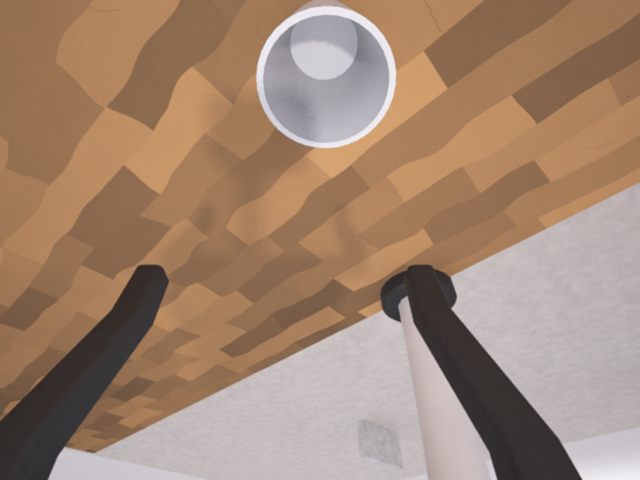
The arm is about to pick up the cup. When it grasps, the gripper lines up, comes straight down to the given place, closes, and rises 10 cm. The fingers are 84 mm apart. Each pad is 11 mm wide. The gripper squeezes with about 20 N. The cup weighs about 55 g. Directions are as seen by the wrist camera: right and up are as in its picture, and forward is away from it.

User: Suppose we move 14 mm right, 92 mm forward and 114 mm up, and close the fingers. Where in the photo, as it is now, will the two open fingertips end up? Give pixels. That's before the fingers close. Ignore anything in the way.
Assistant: (254, 71) and (393, 72)

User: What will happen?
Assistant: It's held firmly, and lifts cleanly.
